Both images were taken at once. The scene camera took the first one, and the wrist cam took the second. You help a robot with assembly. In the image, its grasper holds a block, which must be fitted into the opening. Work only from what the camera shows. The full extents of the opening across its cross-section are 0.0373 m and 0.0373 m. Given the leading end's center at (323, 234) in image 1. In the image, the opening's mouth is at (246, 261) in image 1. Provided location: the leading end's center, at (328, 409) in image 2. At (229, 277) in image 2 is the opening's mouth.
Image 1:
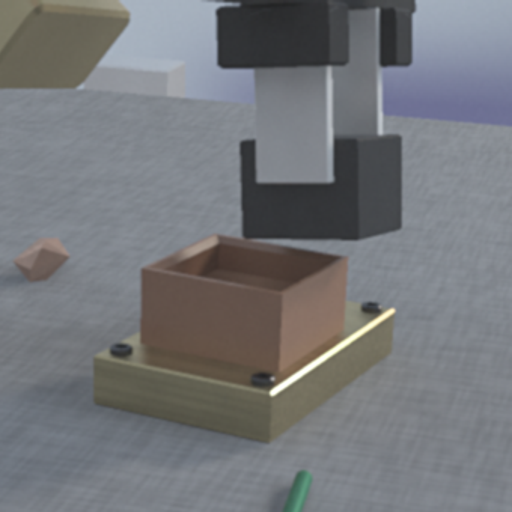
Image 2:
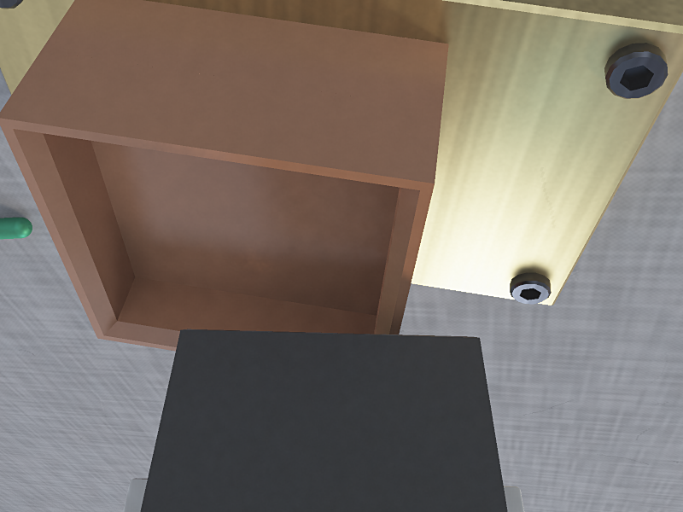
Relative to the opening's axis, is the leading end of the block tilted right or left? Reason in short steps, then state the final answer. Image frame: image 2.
Leading end at (328, 409)
10 mm back along its center line: (326, 479)
If it were straight, that would be at (315, 483)
The difference has a component of 9.1 px right
At about 7.98 px/mm, that's 9.1 / 7.98 = 1.1 mm
Its back end leans asin(1.1 / 10) = 6° that way, so its leading end points left
So: Left

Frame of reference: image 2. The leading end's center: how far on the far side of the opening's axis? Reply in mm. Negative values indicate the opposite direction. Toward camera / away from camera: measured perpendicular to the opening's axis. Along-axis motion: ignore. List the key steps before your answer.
Image 2: leading end at (328, 409), opening at (229, 277)
Image 1: leading end at (323, 234), opening at (246, 261)
Let g be the gap along the axis, d the offset away from image 2's camera, and s the offset to the right in image 2
s ≈ 16.1 mm
In image 2 it looks 13.2 mm out along the axis: 0.84 g + 0.54 d - 0.06 s = 13.2
In image 1 it looks 21.3 mm across the axis (right is positive): 0.83 d + 0.55 s = 21.3
Solving: g = 7.2 mm, d = 15.0 mm
So: 15.0

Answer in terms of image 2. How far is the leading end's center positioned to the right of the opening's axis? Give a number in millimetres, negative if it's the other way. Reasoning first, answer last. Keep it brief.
Leading end at (328, 409), opening at (229, 277)
Gap along the axis ≈ 7.4 mm
Pushed straight in, it lands at (337, 361)
Its miss has a component of 123.2 px right
Scale that way ≈ 7.64 px/mm
Offset = 123.2 / 7.64 = 16.1 mm
So: 16.1

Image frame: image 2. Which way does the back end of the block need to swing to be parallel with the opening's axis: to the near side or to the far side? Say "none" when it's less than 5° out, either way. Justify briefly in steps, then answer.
Leading end at (328, 409)
10 mm back along its center line: (326, 479)
If it were straight, that would be at (315, 483)
The difference has a component of 4.3 px to the near side
At about 2.78 px/mm, that's 4.3 / 2.78 = 1.5 mm
Its back end leans asin(1.5 / 10) = 9° that way, so its leading end points to the far side
So: Far side

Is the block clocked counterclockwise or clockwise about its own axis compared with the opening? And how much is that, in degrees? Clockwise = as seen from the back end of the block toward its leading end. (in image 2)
Counterclockwise, 2°

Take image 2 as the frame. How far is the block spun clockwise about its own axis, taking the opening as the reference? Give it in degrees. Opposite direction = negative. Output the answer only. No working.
-2
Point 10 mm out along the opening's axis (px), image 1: (248, 227)
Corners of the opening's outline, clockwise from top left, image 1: (155, 267), (219, 237), (334, 257), (277, 289)
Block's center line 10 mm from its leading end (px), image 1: (323, 198)
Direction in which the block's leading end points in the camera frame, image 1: [0.02, 0.98, 0.21]
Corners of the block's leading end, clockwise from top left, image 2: (188, 329), (472, 336), (436, 472), (216, 467)
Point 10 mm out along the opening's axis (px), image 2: (207, 349)
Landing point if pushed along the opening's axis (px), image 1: (322, 259)
